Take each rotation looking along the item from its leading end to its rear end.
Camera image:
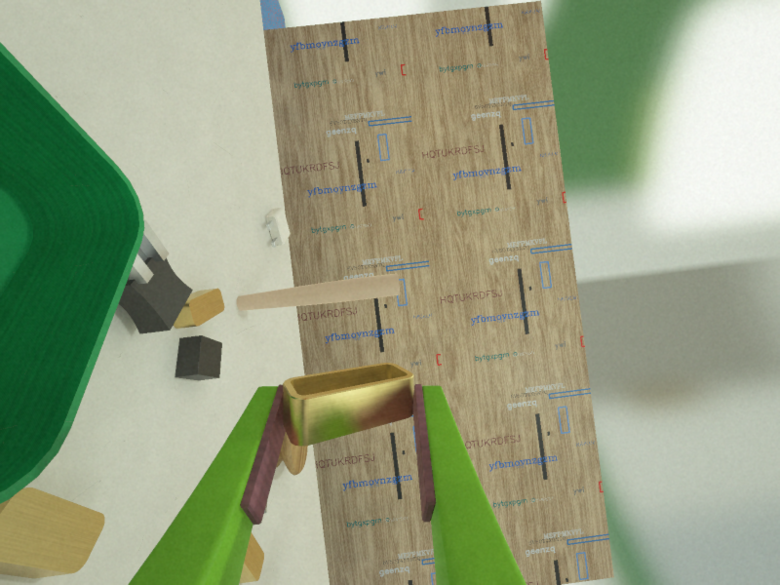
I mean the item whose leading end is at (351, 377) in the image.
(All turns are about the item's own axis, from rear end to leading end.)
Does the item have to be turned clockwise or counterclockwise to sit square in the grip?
Clockwise
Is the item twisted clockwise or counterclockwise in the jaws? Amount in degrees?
Counterclockwise, 28.1 deg
